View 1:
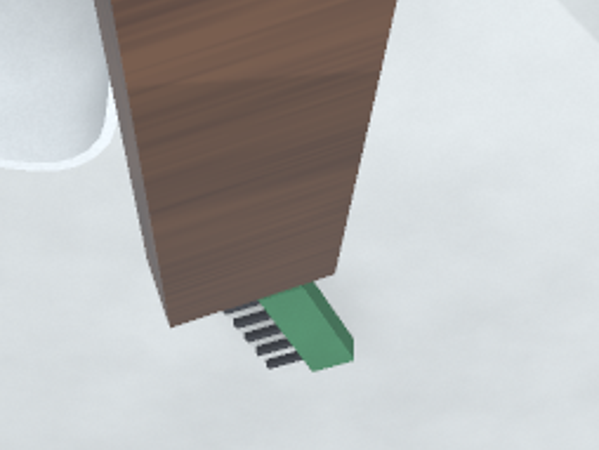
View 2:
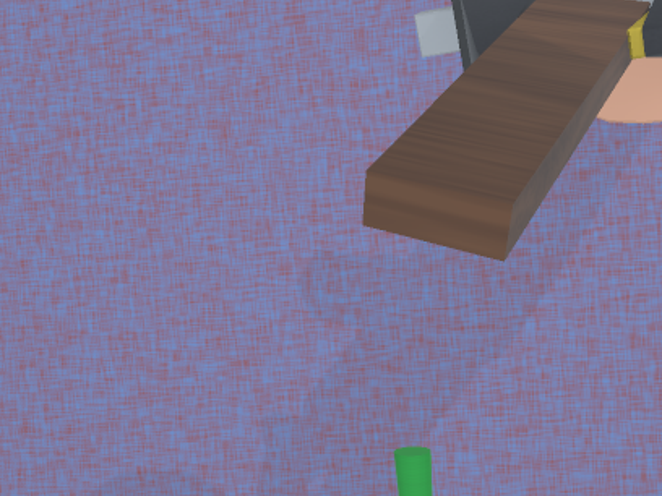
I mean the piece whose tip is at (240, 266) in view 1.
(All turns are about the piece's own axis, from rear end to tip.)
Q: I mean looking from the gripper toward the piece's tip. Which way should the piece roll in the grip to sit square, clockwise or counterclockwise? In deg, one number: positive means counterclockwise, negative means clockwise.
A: -19
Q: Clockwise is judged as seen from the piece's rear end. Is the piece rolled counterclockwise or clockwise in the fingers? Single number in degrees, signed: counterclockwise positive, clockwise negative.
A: 19
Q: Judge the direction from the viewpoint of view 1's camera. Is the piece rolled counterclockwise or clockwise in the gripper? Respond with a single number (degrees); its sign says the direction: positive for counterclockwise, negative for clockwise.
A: 19
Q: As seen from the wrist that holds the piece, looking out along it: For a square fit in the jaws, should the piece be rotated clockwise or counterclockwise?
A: clockwise
